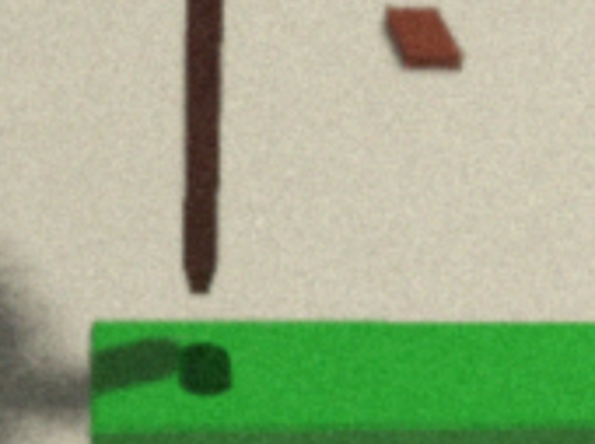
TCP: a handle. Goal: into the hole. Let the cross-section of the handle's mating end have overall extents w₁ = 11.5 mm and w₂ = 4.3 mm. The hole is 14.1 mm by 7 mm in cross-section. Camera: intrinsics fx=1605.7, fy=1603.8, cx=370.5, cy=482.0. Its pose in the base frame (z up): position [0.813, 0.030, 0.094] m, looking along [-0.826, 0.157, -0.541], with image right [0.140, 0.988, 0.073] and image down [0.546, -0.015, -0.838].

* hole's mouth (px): (204, 368)
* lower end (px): (199, 283)
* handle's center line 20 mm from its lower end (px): (201, 133)
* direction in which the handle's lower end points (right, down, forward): [-0.07, 0.84, 0.54]
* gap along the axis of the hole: 9 mm
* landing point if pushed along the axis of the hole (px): (198, 348)
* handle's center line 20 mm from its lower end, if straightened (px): (201, 133)

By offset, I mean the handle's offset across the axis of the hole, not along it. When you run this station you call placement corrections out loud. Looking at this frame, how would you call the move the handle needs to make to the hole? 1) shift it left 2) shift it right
2

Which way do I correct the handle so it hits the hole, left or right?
right

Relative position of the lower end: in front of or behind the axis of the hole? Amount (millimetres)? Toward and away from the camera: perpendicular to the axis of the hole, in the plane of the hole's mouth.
5 mm behind

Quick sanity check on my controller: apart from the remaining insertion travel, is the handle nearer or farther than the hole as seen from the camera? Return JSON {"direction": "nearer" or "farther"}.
{"direction": "farther"}

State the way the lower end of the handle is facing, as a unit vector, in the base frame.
[0.00, 0.00, -1.00]

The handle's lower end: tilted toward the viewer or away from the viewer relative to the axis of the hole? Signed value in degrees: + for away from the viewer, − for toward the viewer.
0

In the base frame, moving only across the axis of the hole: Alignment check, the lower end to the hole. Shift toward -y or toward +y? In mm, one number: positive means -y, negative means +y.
0
